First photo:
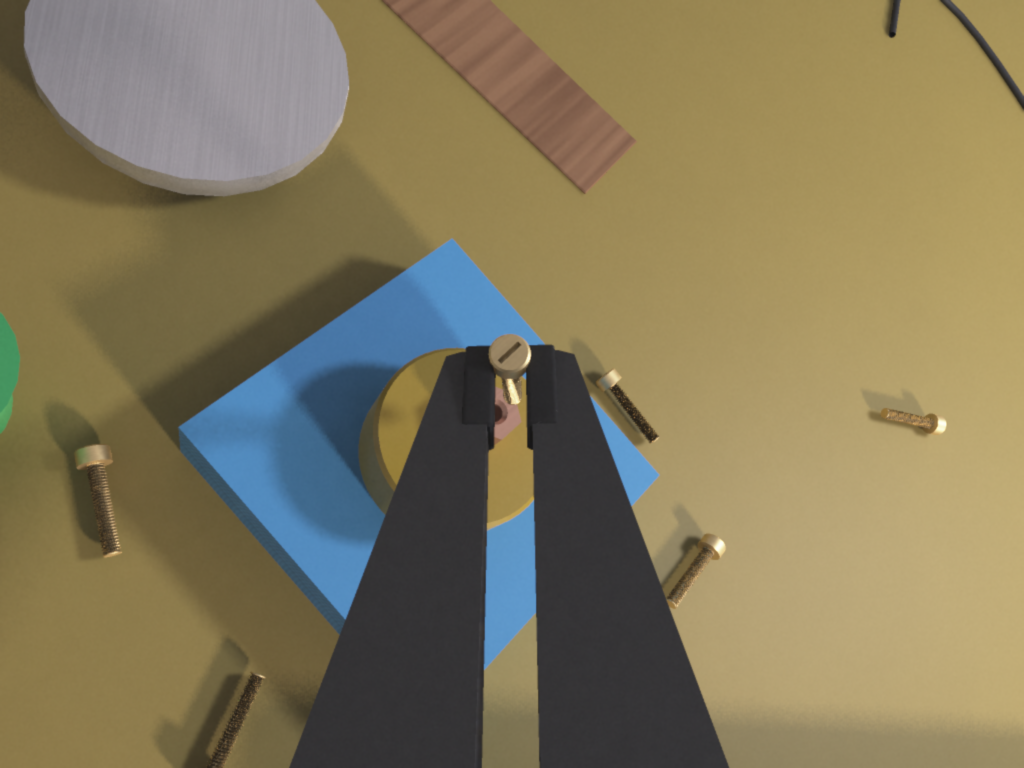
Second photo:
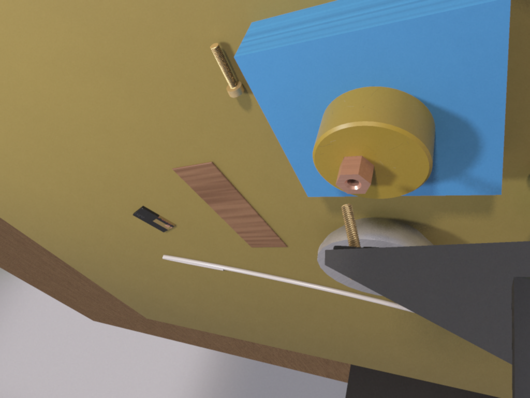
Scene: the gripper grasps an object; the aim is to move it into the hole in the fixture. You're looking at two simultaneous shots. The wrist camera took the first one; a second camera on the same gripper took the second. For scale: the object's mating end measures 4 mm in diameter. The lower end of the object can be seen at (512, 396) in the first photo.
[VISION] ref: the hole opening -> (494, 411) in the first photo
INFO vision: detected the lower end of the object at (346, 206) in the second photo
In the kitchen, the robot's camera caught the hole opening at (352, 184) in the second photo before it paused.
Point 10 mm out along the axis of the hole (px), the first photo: (510, 397)
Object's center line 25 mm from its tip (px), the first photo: (509, 354)
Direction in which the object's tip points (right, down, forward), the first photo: [0.03, 0.33, 0.94]
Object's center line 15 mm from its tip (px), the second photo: (354, 246)
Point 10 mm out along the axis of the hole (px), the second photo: (348, 206)
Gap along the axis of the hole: 9.8 mm
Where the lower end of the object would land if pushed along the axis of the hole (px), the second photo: (351, 184)
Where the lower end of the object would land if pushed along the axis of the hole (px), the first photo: (496, 409)
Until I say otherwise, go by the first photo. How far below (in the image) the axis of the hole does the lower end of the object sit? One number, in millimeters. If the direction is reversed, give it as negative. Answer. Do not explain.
-0.4
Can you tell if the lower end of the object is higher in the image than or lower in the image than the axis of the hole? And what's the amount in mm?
Higher, 0.4 mm
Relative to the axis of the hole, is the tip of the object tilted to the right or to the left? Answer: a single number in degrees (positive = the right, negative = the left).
+22
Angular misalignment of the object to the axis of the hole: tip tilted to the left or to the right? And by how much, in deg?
Right, 22°
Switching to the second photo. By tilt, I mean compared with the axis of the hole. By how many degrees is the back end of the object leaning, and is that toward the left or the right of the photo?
21°, toward the right.
